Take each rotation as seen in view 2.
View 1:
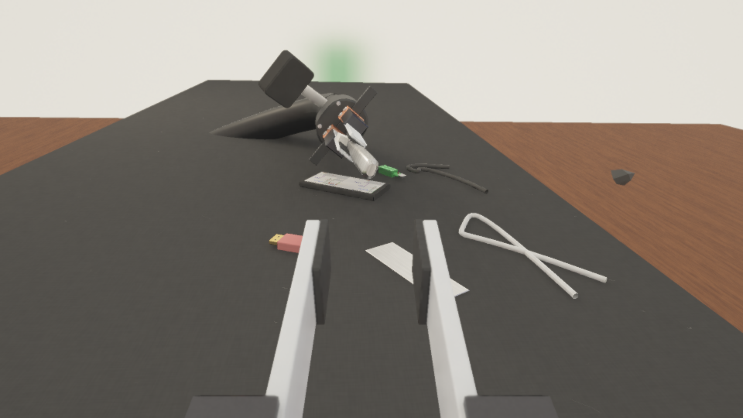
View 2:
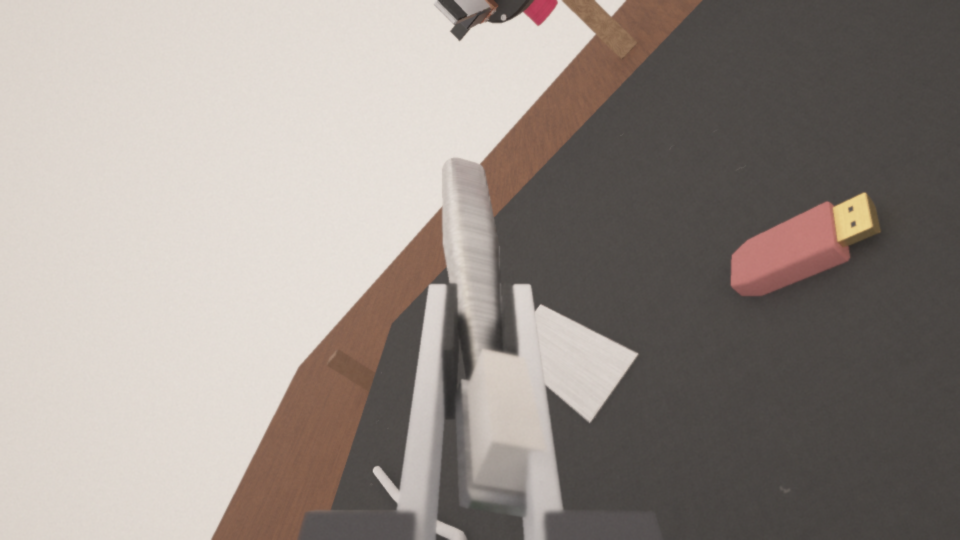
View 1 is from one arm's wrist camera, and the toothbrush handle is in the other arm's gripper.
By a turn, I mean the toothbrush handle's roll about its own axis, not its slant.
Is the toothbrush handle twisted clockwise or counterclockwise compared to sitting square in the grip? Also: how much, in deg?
Clockwise, 18 degrees
